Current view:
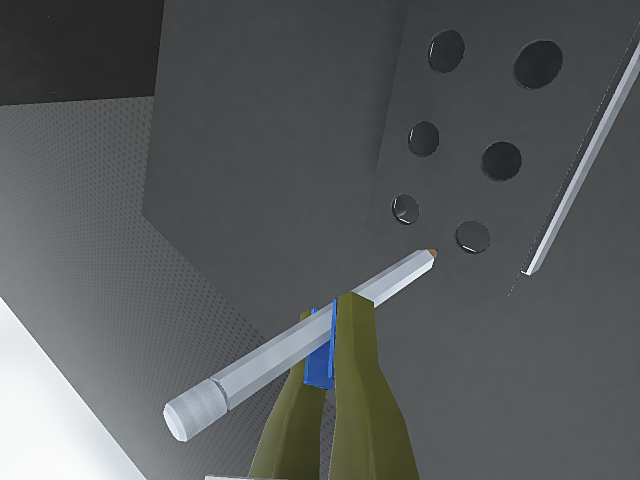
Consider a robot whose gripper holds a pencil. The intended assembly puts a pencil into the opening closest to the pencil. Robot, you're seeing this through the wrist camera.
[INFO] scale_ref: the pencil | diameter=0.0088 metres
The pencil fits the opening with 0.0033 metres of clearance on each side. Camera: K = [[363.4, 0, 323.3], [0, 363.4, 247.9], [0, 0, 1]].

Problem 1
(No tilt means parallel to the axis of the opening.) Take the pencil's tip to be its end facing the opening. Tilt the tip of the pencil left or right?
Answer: Left
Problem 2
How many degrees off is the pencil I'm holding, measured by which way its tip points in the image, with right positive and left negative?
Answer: 3°
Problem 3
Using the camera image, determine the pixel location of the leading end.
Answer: (437, 250)
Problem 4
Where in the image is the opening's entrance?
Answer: (471, 237)
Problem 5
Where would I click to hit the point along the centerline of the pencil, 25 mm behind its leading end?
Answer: (404, 271)
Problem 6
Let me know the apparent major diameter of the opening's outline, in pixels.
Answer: 35 px
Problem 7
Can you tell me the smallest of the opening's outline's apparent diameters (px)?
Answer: 31 px
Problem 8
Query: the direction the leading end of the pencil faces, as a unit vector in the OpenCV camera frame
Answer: [0.69, -0.31, 0.66]
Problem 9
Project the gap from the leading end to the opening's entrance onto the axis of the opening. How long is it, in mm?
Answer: 24 mm
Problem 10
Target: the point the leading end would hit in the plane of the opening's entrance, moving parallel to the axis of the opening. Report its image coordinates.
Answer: (459, 233)
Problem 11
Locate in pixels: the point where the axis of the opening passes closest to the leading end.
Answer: (449, 254)
